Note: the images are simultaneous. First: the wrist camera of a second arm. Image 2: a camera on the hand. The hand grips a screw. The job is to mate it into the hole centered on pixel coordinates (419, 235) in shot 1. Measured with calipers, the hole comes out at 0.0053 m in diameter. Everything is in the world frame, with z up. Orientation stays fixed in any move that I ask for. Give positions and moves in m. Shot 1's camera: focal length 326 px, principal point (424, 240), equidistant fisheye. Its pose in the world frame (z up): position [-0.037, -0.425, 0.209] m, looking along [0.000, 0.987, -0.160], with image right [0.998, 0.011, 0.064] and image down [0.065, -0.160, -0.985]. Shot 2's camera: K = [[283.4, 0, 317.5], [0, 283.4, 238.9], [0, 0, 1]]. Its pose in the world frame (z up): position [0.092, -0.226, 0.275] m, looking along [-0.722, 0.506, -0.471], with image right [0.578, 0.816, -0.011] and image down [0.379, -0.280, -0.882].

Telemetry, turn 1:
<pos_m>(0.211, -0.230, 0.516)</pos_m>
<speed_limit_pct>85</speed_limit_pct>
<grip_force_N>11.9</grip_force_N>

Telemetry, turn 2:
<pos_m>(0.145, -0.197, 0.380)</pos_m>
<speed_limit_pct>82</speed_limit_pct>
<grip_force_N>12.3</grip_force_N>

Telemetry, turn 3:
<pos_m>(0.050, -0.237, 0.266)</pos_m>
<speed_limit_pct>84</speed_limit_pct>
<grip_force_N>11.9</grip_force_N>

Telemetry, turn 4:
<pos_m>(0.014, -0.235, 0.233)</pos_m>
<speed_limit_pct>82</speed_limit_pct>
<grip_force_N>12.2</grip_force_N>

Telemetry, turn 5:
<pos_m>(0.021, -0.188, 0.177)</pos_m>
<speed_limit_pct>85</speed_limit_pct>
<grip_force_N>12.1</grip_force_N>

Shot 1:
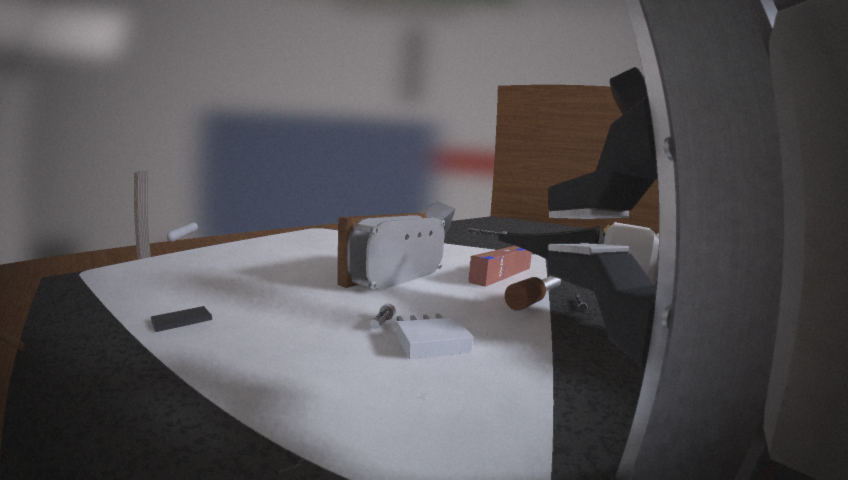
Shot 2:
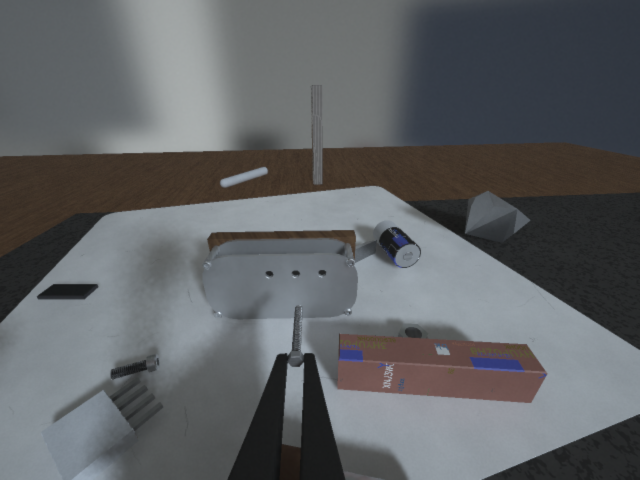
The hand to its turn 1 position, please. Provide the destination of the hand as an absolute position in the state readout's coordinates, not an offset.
(0.211, -0.230, 0.516)
